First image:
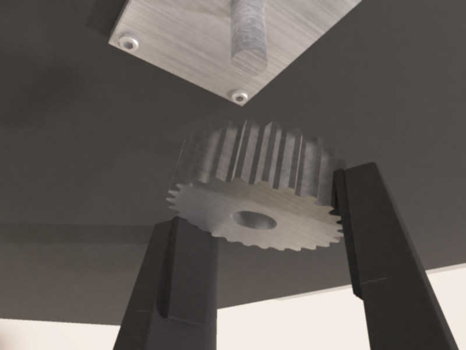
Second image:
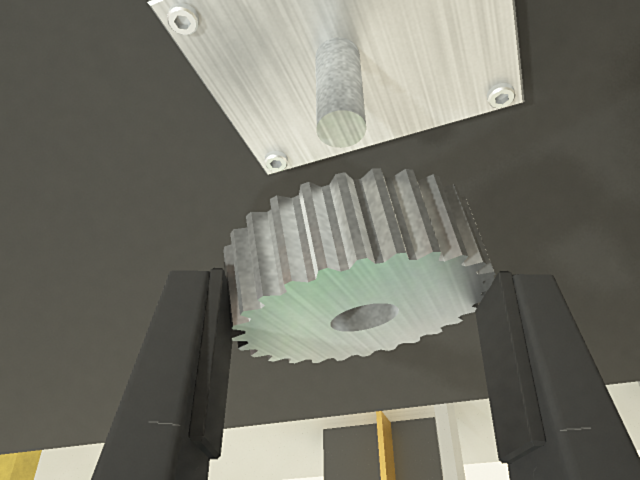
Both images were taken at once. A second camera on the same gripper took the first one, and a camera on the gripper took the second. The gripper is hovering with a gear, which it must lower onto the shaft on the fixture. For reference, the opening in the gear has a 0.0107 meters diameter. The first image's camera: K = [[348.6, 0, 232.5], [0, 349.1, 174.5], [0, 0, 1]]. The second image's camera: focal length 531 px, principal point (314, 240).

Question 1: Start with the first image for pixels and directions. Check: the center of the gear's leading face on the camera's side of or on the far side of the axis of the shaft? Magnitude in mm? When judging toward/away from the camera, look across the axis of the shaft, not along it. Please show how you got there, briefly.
The first image: leading end at (262, 171), shaft at (249, 64)
The second image: leading end at (347, 245), shaft at (341, 129)
Let g be the gap along the axis, d the offset away from the first image's camera, and s the offset to the right in the first image
s ≈ 2.4 mm
In the first image it looks 24.9 mm out along the axis: 0.7 g + 0.72 d - 0.01 s = 24.9
In the second image it looks 18.6 mm out along the axis: 0.68 g - 0.62 d - 0.39 s = 18.6
Solving: g = 32.0 mm, d = 3.5 mm
Answer: Far side, 3.5 mm
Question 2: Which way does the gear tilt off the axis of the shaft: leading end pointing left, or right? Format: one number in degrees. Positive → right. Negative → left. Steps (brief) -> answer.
Leading end at (262, 171)
10 mm back along its center line: (255, 209)
If it were straight, that would be at (264, 209)
The difference has a component of 8.6 px left
At about 4.38 px/mm, that's 8.6 / 4.38 = 2.0 mm
Its back end leans asin(2.0 / 10) = 12° that way, so its leading end points right
Answer: +12
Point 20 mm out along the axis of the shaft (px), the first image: (251, 122)
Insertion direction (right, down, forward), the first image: [0.00, -0.88, 0.48]
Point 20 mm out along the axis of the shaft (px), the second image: (345, 205)
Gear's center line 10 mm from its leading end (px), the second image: (360, 300)
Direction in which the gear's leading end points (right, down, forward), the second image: [-0.18, -0.86, 0.49]
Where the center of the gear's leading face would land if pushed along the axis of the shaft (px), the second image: (340, 113)
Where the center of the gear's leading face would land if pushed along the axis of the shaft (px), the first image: (258, 73)
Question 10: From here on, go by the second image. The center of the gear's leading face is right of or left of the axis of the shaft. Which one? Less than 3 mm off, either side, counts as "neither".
neither
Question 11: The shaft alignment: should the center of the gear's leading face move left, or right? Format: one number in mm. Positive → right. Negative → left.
0.0
